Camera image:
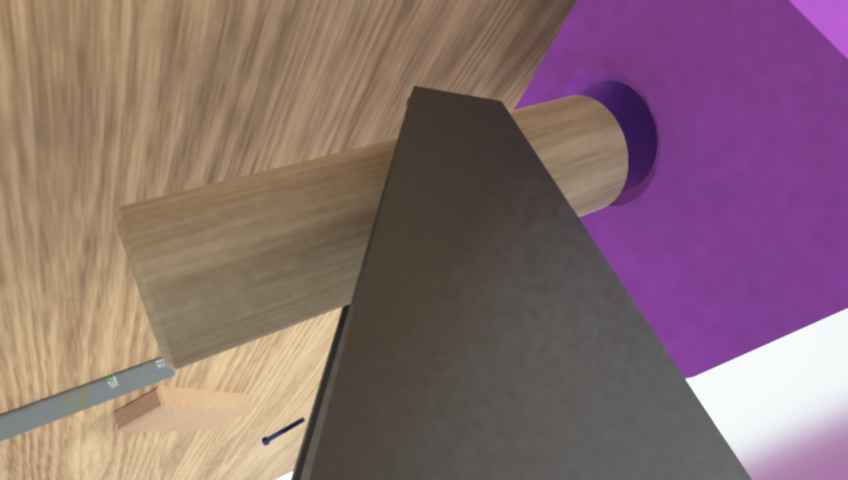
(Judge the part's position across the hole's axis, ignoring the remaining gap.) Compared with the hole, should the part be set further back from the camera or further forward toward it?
Further back
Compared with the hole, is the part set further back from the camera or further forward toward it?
Further forward
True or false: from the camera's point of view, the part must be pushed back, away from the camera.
True
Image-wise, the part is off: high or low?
Low
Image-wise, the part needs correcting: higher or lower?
Higher
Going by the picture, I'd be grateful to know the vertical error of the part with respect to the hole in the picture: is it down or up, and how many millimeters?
Down, 1.2 mm
